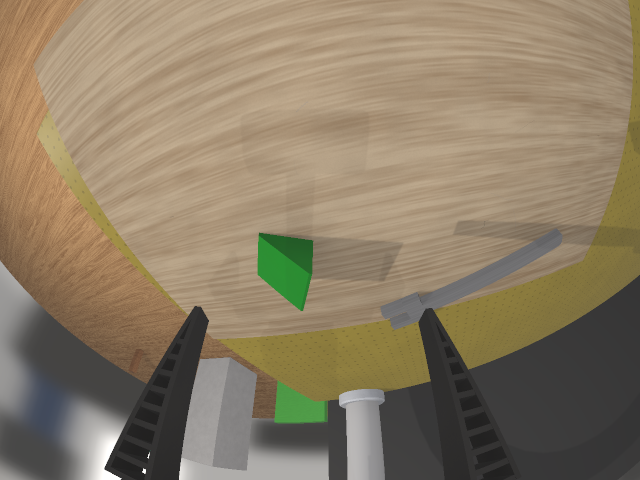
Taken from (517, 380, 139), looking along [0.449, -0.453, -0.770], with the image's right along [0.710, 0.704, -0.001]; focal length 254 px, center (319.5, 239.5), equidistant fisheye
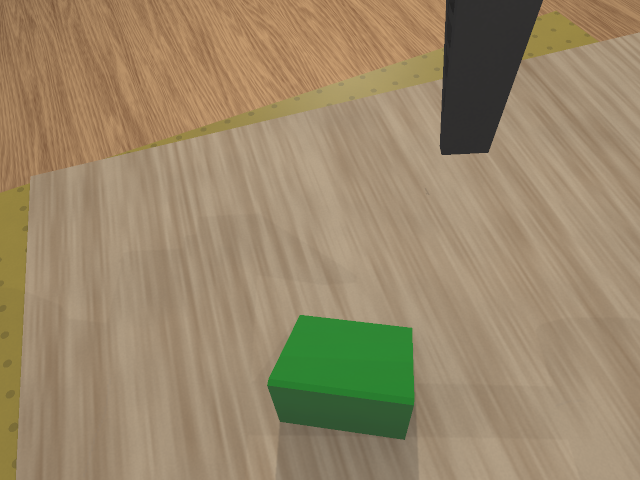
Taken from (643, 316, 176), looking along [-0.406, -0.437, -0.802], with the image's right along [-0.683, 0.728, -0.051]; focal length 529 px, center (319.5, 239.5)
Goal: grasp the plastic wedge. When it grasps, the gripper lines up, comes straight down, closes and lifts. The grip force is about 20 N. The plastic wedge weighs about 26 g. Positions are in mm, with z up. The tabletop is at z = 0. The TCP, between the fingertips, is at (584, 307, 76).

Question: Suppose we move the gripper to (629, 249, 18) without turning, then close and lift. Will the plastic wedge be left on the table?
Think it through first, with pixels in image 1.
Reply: Open fingertips: (242, 305) and (367, 307)
Their height above the table: 18 mm
Way in: clear.
Between the pads: nothing. They close 10 mm to the side of it.
Answer: Yes.
